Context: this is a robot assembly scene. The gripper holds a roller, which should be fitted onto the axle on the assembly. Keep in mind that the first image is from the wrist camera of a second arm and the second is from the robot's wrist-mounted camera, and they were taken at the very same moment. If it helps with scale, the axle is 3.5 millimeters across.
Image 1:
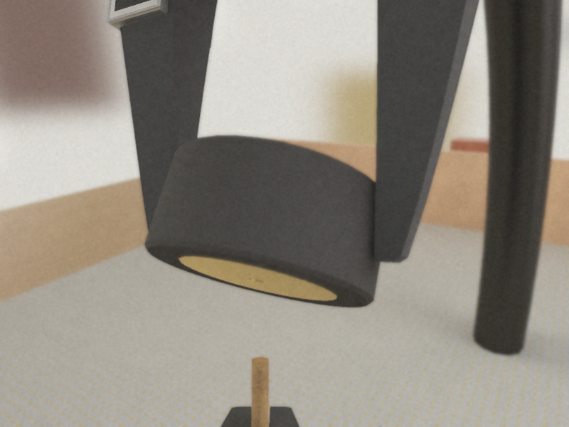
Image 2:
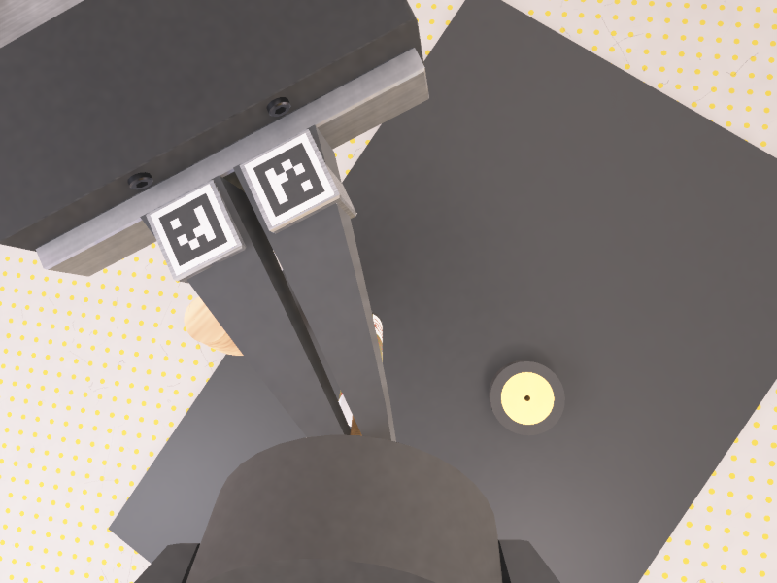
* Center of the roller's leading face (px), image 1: [258, 280]
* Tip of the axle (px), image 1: [260, 359]
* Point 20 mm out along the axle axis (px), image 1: [260, 259]
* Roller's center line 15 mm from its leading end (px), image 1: [275, 211]
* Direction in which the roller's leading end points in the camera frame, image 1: [-0.22, 0.93, -0.28]
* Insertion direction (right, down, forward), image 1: [0.00, 1.00, -0.01]
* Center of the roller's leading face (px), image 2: [355, 528]
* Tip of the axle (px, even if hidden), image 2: [354, 475]
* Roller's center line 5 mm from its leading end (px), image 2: [352, 556]
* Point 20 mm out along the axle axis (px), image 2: [349, 542]
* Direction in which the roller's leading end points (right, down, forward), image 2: [0.06, -0.55, 0.83]
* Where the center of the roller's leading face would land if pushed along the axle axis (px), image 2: [359, 478]
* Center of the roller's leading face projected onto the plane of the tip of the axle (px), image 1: [257, 358]
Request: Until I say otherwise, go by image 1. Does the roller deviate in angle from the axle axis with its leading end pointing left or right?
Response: Left
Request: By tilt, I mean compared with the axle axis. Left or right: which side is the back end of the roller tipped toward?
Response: Right
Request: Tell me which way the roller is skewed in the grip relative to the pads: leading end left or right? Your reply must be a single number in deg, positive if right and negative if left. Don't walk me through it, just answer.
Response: -4
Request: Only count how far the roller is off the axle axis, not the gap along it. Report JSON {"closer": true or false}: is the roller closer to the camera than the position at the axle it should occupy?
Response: {"closer": false}
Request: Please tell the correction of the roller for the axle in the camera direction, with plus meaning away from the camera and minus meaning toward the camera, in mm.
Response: -1.0 mm
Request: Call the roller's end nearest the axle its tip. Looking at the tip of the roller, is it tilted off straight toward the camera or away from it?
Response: Toward
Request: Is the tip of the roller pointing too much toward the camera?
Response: Yes
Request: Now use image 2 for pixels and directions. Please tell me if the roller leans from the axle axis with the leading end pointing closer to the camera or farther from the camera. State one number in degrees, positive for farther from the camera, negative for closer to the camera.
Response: -21
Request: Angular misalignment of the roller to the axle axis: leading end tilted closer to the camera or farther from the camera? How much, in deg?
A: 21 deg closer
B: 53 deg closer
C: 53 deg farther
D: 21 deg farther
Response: A
